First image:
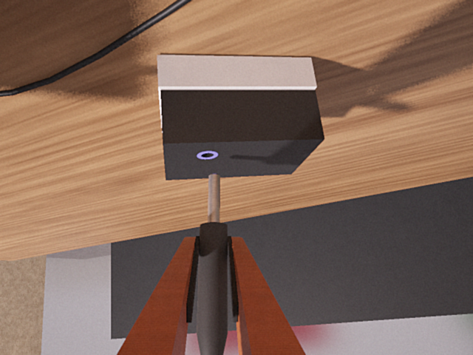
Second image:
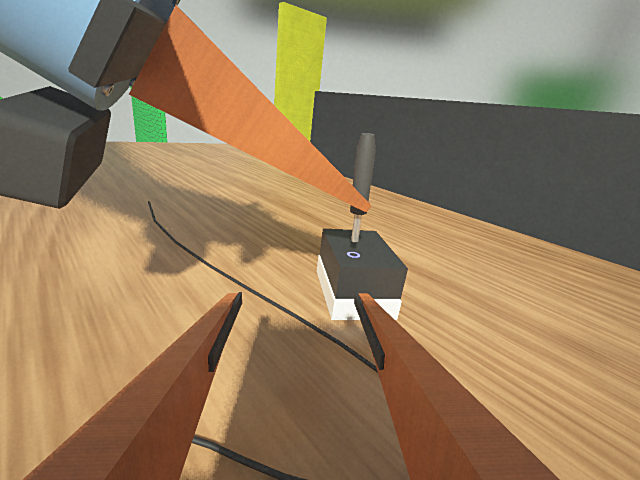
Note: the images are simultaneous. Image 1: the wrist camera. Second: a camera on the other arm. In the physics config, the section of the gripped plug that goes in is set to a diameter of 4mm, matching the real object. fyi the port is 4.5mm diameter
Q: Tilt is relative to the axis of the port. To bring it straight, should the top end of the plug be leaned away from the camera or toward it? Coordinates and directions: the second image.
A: Lean it 7 degrees away from the camera.
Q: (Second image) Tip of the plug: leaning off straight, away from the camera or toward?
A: Away
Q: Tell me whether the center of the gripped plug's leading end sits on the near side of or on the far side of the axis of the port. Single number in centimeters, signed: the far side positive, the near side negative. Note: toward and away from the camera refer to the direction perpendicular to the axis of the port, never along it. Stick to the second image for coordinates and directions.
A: 0.2
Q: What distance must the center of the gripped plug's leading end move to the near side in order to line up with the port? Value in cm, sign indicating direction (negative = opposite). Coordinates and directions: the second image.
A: 0.2
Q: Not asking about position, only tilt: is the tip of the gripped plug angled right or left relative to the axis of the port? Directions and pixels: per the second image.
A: Right
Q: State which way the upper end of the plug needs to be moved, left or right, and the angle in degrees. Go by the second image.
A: Right, 2 degrees
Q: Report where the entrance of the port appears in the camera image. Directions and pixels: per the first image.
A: [207, 155]
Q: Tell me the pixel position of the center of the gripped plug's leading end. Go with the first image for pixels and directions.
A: [214, 174]
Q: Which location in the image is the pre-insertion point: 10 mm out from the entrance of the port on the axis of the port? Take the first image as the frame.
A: [209, 182]
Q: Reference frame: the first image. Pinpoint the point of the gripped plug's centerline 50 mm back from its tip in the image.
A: [212, 332]
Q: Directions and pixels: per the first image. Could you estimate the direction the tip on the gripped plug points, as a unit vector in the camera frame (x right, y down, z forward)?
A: [-0.01, -0.93, 0.38]
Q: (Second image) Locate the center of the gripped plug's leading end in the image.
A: [354, 241]
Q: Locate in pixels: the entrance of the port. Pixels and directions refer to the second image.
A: [353, 254]
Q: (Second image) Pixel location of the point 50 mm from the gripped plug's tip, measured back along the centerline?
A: [366, 149]
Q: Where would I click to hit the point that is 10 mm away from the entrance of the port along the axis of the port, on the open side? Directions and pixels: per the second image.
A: [356, 238]
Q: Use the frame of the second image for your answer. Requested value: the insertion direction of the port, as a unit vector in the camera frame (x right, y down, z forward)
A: [-0.11, 0.92, 0.39]
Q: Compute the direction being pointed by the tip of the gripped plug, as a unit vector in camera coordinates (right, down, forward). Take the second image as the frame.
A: [-0.06, 0.87, 0.49]
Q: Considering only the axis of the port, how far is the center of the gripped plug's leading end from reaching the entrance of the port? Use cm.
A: 0.7 cm
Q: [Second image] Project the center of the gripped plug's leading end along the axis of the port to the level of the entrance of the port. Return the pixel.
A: [352, 253]
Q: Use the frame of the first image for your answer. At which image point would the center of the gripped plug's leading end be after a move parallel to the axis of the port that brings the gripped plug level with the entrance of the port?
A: [212, 155]
